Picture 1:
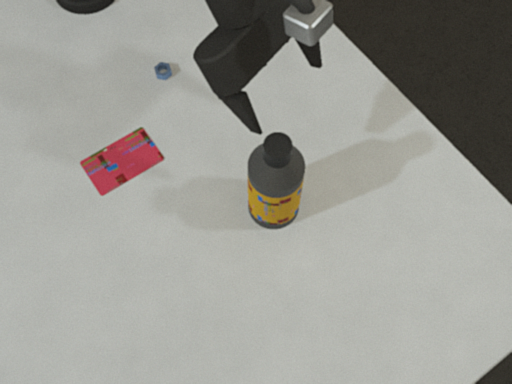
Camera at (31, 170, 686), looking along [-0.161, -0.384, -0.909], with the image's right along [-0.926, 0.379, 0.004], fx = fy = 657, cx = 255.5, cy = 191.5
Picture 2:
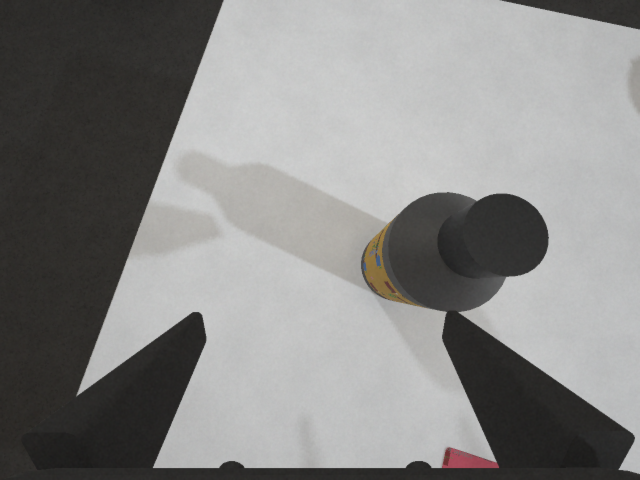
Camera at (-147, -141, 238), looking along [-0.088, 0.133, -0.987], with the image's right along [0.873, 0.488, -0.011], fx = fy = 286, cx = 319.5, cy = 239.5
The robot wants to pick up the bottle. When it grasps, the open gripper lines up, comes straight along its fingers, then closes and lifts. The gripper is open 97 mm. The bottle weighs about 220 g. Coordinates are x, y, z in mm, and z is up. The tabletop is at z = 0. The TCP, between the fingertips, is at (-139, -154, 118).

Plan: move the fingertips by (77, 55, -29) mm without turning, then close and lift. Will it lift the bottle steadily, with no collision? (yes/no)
no

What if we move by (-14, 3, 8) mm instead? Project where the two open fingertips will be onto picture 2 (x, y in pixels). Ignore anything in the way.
(168, 304) and (421, 302)

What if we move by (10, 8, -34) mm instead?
(254, 314) and (440, 313)

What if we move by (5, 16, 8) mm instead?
(227, 298) and (482, 296)

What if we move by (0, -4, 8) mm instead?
(190, 338) and (448, 336)
